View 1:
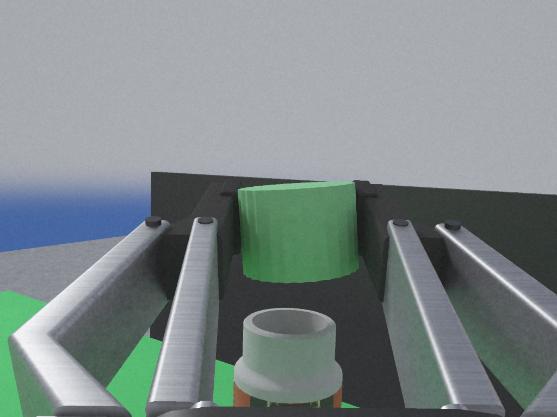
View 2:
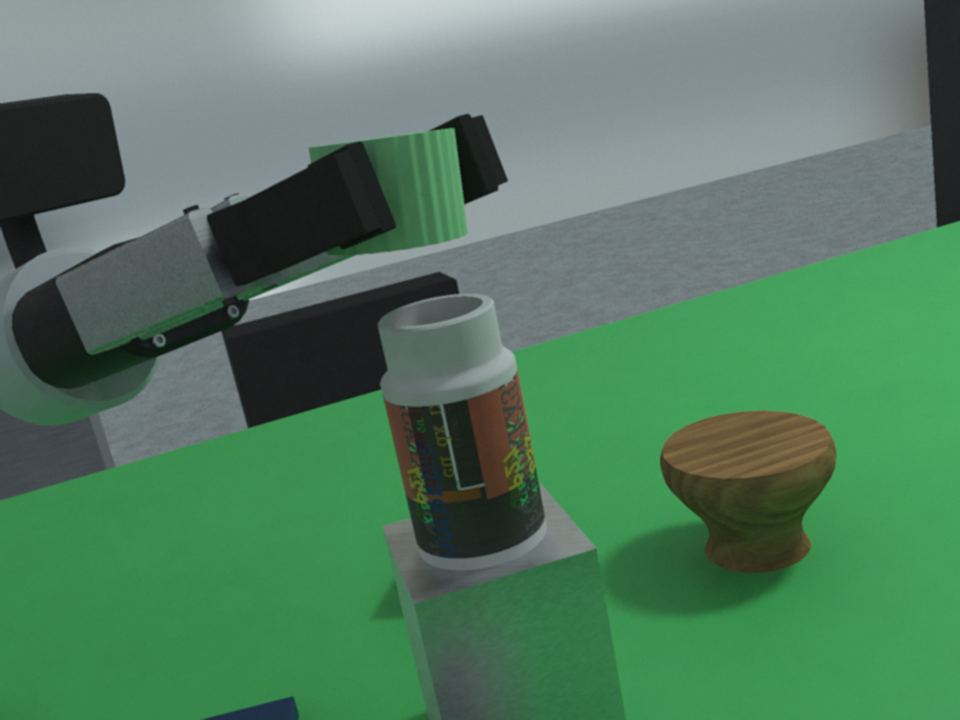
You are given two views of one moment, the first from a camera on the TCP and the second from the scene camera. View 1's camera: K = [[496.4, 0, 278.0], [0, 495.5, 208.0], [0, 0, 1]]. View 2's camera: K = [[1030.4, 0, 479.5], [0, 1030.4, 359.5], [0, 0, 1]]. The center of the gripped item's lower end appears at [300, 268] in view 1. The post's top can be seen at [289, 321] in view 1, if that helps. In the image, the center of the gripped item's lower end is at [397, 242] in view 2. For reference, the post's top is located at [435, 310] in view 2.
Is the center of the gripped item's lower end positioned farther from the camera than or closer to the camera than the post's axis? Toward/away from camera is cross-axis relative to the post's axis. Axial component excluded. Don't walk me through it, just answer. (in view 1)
Closer

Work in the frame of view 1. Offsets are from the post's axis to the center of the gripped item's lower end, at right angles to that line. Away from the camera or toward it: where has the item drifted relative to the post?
Toward it

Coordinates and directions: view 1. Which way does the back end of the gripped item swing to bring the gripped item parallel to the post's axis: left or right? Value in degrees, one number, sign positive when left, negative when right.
-5.3

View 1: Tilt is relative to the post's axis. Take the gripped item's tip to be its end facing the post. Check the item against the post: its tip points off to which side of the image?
Right

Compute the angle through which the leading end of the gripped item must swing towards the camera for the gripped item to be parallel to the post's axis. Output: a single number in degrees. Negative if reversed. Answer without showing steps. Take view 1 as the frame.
-0.1
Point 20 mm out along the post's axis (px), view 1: [291, 269]
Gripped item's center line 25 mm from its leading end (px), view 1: [296, 199]
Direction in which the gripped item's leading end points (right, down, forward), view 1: [0.06, 0.99, 0.09]
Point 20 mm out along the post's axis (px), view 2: [421, 244]
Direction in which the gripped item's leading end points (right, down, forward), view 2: [0.13, 0.97, 0.23]
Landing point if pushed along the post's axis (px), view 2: [412, 314]
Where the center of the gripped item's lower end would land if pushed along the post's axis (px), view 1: [298, 327]

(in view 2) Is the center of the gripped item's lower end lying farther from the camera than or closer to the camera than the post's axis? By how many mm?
Farther, 1.8 mm

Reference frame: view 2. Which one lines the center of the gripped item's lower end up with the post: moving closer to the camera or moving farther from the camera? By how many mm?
Closer, 1.8 mm

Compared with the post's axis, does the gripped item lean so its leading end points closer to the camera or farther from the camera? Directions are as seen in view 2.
Closer

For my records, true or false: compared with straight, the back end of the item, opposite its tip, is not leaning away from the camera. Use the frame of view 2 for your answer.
False

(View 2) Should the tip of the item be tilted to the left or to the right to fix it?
The tip should be tilted to the right.
